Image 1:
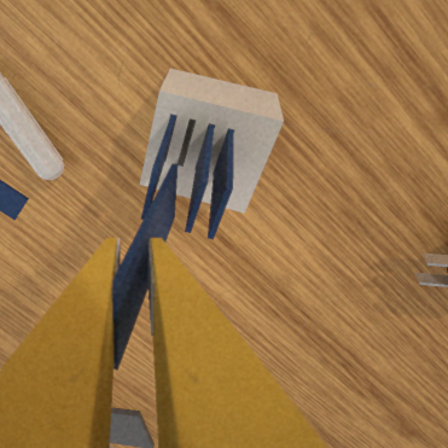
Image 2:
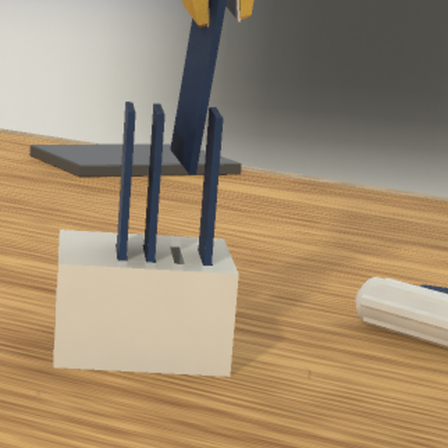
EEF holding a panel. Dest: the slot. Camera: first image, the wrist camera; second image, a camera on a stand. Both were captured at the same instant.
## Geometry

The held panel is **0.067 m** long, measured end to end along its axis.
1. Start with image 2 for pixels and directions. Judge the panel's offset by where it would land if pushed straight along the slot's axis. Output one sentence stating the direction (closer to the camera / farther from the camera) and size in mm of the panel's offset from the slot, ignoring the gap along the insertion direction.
The panel is 6.8 mm farther from the camera.
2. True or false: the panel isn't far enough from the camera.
False
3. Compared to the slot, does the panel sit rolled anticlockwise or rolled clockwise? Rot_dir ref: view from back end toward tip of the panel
anticlockwise
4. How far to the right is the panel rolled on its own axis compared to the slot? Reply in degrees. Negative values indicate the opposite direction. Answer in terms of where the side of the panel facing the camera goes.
11.2
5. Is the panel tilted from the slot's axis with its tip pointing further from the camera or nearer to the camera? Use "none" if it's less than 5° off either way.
further
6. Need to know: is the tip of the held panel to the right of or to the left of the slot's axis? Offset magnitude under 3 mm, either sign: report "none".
none
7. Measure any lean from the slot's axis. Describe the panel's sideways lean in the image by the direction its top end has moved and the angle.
Right, 5.5°
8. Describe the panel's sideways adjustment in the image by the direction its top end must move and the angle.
Left, 5.5°
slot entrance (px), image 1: (186, 143)
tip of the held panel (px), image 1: (173, 190)
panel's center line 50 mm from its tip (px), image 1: (134, 280)
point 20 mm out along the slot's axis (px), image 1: (180, 169)
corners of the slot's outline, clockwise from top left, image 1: (189, 118), (196, 120), (183, 166), (176, 165)
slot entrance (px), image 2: (177, 255)
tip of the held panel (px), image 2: (182, 162)
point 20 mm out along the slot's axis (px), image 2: (182, 183)
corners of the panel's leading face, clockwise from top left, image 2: (170, 150), (177, 151), (196, 175), (188, 174)
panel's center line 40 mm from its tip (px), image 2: (207, 19)
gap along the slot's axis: 24.8 mm
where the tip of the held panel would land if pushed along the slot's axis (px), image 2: (176, 250)
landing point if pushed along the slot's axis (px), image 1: (181, 157)
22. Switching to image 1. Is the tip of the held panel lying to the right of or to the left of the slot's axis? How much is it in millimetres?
left, 0.4 mm
